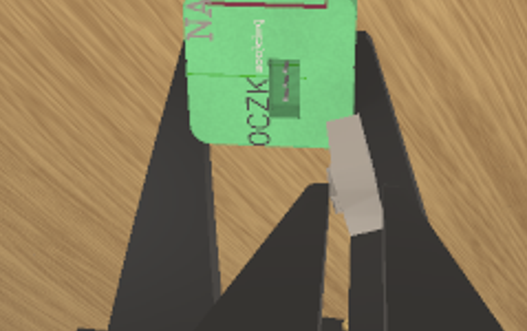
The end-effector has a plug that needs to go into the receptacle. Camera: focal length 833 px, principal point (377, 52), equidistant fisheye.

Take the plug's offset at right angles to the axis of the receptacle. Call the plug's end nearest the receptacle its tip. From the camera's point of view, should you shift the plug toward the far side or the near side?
The far side

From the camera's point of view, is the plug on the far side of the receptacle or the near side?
The near side

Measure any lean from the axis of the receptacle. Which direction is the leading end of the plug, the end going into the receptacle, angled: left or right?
left

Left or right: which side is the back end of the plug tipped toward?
Right

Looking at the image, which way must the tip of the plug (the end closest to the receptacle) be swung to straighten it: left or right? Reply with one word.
right

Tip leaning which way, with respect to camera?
Toward the camera.

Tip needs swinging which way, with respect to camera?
Away from the camera.

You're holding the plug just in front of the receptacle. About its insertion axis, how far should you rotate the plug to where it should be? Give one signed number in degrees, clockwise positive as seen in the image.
+14°

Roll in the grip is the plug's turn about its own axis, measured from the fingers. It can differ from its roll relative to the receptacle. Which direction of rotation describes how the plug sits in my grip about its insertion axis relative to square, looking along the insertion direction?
Counterclockwise

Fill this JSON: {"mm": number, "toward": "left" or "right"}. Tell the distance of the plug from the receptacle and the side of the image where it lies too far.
{"mm": 13, "toward": "right"}
